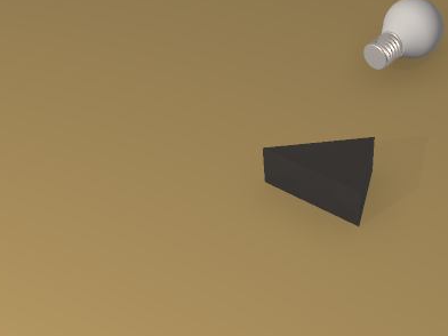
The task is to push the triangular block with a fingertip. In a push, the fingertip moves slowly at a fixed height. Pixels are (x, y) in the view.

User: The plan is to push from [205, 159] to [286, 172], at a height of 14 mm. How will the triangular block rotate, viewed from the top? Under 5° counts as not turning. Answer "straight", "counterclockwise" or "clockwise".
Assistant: straight
